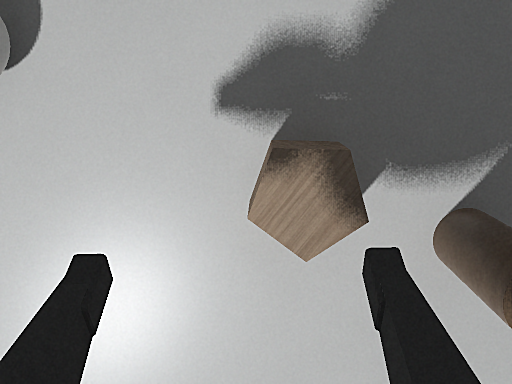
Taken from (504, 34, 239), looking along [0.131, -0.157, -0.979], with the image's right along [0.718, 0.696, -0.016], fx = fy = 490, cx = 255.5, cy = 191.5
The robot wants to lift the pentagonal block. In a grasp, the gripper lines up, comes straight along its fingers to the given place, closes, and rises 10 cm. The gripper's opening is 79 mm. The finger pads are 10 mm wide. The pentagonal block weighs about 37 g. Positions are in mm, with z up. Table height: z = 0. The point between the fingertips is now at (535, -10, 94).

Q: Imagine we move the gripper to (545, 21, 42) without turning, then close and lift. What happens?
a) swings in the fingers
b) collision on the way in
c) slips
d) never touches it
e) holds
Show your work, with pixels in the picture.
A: Open fingertips: (217, 187) and (411, 182)
Their height above the table: 42 mm
Way in: clear.
Between the pads: nothing. They close 6 mm short of it.
Answer: d

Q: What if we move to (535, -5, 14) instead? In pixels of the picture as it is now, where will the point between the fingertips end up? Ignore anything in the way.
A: (252, 198)

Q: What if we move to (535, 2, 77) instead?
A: (262, 224)

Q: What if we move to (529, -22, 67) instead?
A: (205, 250)
